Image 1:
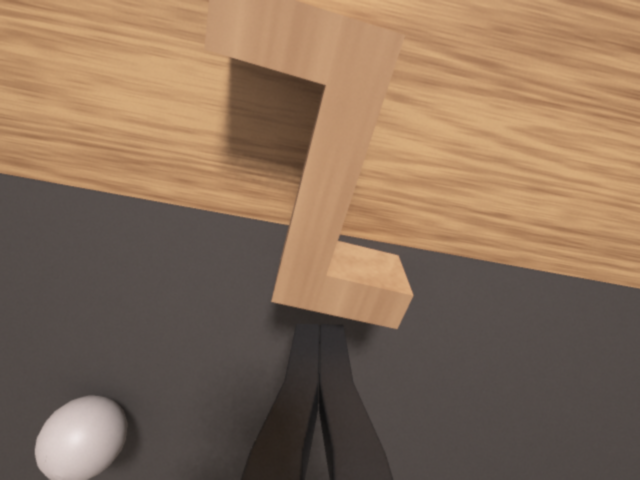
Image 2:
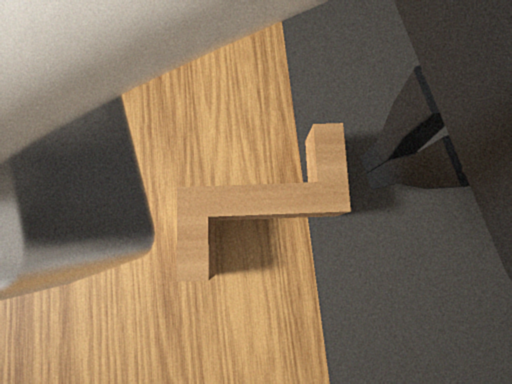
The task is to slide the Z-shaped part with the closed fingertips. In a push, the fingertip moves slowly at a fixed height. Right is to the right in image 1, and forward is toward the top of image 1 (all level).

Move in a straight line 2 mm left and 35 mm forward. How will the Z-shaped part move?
It slides along with almost no turn.

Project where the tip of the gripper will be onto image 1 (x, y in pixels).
[315, 270]
